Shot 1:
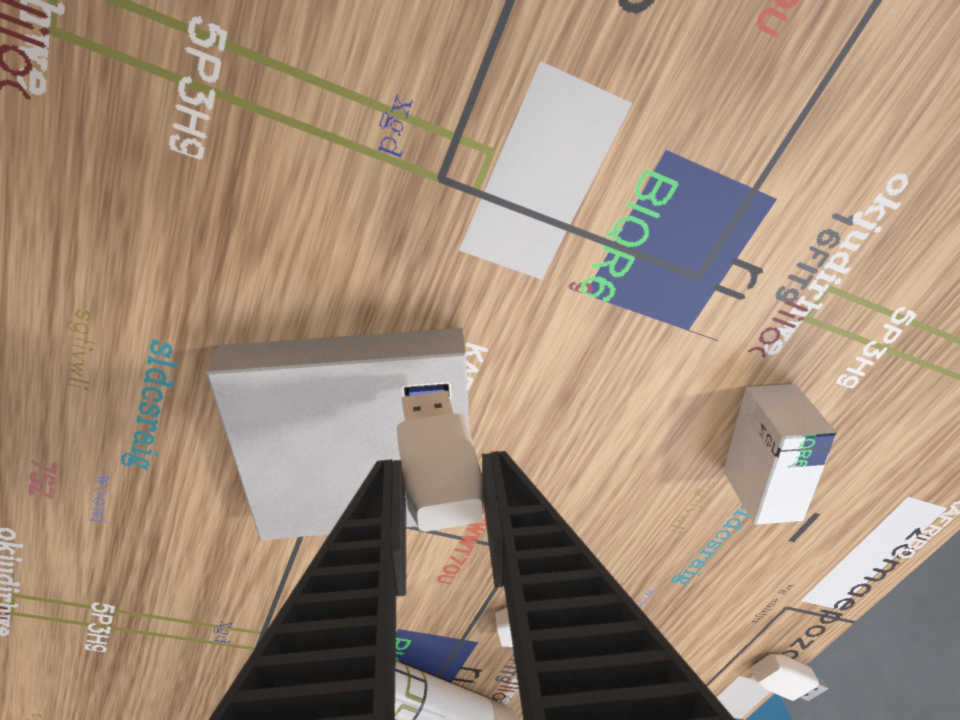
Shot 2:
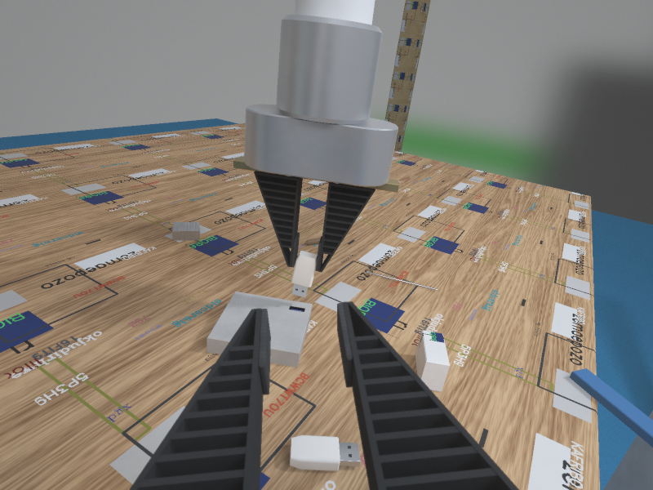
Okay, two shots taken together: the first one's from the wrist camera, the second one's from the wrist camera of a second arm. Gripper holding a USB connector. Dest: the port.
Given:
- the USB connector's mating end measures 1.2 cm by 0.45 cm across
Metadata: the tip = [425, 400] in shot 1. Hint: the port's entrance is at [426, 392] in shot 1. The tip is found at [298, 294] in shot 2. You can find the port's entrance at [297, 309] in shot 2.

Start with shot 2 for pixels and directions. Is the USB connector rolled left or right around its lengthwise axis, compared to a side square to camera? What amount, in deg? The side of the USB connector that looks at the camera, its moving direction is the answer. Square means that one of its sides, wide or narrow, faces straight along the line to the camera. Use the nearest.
Can't tell exactly from this view: somewhere between 14 deg left and 15 deg right. I'd look again from closer, or from another side.

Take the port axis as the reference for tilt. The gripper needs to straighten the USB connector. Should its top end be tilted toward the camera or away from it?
away

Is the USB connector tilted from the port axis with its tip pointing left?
Yes

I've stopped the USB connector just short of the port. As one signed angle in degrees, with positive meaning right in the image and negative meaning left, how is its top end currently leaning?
6°

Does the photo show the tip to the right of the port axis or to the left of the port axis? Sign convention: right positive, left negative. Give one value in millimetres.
0

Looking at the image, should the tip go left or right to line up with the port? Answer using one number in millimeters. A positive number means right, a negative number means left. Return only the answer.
0

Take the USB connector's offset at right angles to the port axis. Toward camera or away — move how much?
6 mm toward the camera.

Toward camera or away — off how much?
6 mm away from the camera.
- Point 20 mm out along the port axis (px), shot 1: [428, 439]
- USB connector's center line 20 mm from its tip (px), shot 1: [436, 453]
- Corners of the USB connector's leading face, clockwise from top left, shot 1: [401, 396], [447, 390], [448, 403], [402, 410]
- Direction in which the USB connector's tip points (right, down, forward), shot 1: [-0.20, -0.57, 0.80]
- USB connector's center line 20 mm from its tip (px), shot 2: [303, 274]
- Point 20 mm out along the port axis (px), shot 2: [299, 288]
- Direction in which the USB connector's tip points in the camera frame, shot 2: [-0.22, 0.86, 0.45]
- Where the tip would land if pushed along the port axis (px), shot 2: [297, 305]
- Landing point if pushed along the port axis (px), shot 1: [424, 376]

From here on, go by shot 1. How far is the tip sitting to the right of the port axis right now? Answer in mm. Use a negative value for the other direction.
-1
